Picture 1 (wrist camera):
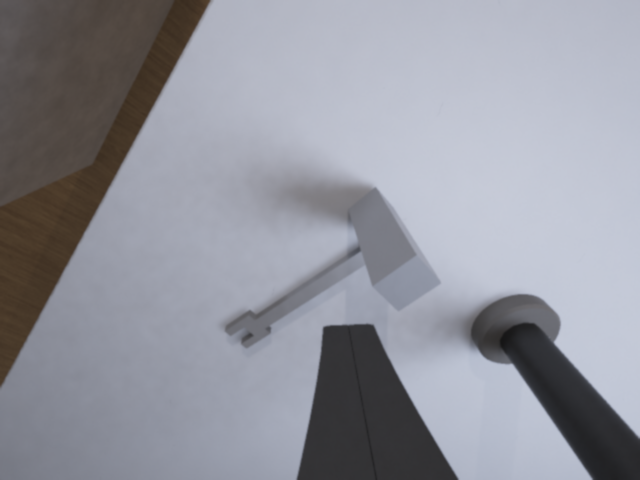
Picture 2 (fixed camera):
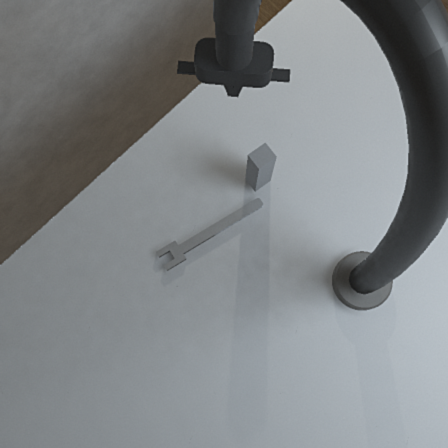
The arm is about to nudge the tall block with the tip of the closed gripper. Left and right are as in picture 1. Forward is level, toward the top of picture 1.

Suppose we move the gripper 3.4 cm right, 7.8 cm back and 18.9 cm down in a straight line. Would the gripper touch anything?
Yes
